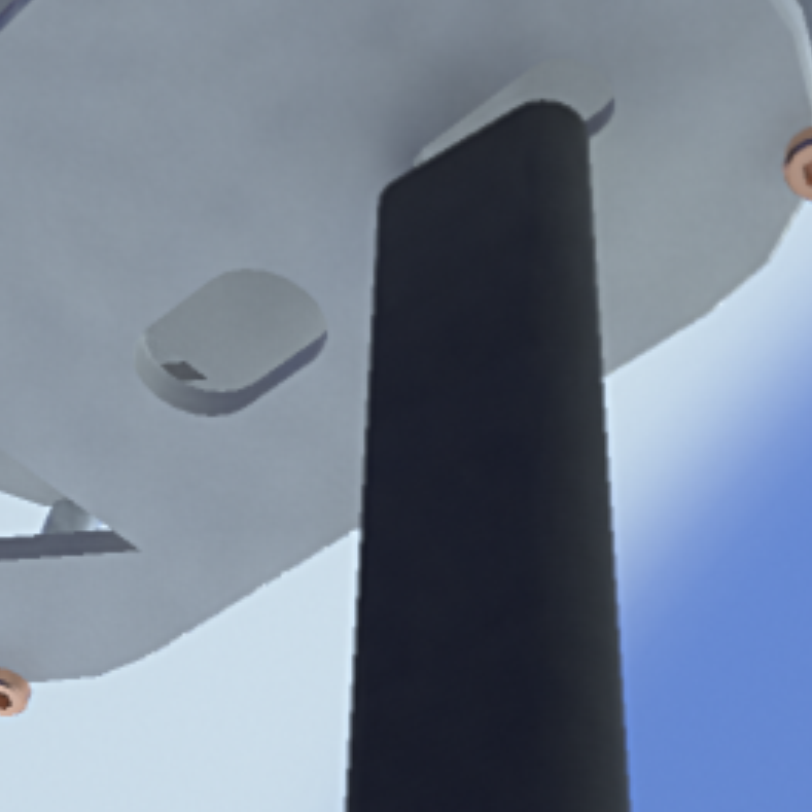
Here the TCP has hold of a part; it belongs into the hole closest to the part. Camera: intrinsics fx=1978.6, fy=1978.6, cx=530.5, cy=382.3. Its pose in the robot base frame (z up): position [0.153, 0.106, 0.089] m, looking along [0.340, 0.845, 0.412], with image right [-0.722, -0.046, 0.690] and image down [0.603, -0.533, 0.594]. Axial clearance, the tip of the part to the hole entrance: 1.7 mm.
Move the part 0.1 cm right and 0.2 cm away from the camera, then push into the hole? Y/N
No. That move goes the wrong way. Tilt the part's tail end 10° left, pivoting on its leading end. Turn it 8° counterclockwise, as seen from its tail end. Move the part 0.1 cm right and 0.2 cm towards the camera. Then slide it straight in.
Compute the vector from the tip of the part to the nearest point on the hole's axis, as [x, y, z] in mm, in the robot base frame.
[-2.1, -0.6, 0.1]
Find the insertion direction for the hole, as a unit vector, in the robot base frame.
[-0.26, 0.97, 0.00]
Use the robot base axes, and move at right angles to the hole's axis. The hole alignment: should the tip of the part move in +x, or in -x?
-x
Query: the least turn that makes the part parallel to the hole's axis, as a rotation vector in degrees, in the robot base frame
[8, 2, 4]
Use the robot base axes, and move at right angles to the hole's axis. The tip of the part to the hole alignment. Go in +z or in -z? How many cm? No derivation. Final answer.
0.0 cm
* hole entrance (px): x=511, y=139
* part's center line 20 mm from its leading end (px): x=481, y=398
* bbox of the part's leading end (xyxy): [377, 99, 587, 240]
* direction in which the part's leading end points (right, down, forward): [-0.02, -0.71, 0.70]
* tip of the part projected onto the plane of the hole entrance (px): x=485, y=156
